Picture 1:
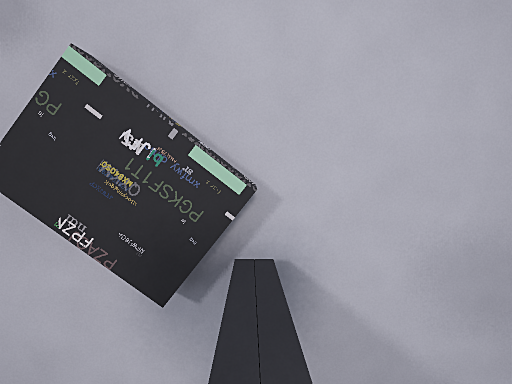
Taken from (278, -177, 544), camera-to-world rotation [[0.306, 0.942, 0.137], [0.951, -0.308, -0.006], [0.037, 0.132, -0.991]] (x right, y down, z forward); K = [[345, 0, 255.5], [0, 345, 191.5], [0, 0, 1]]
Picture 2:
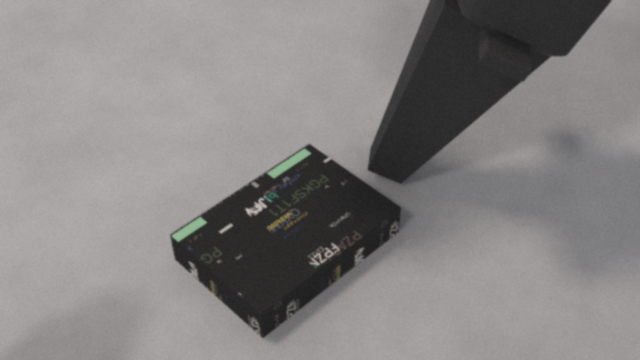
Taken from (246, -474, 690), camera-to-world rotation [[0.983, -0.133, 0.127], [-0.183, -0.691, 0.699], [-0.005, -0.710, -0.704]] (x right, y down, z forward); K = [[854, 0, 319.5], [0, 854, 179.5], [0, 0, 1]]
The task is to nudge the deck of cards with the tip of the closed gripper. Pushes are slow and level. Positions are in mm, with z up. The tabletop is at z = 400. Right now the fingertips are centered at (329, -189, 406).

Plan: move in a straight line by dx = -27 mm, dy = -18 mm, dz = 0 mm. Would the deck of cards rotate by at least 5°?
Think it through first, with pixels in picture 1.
The push goes from (253, 272) to (191, 225).
In picture 1, it goes mostly left.
The center of mass is at (126, 180).
The push's line passes through the center of mass.
Pushing left, through the center of mass, slides it with almost no turn.
Answer: No.

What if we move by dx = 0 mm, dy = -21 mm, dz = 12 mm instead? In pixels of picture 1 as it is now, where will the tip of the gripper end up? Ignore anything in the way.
(203, 300)

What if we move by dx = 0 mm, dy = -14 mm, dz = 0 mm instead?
(221, 282)
